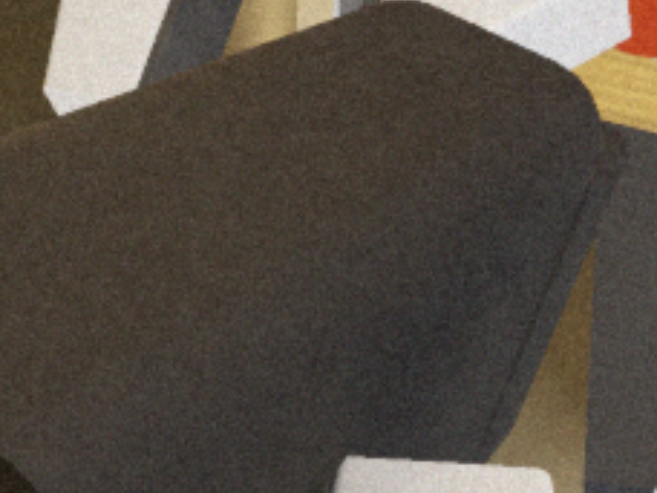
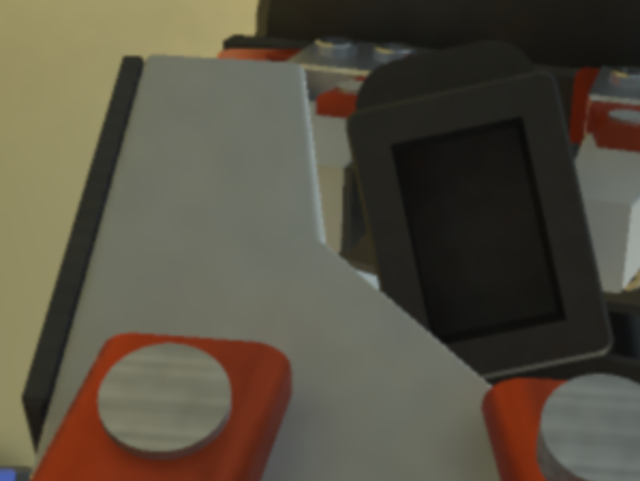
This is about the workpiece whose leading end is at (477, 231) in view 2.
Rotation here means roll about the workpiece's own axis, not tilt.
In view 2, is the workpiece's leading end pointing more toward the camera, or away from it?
Toward
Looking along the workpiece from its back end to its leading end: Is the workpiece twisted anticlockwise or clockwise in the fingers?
Clockwise
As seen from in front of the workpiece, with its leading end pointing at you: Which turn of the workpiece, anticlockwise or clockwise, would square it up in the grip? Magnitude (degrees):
Clockwise, 20 degrees
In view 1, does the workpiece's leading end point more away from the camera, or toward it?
Away
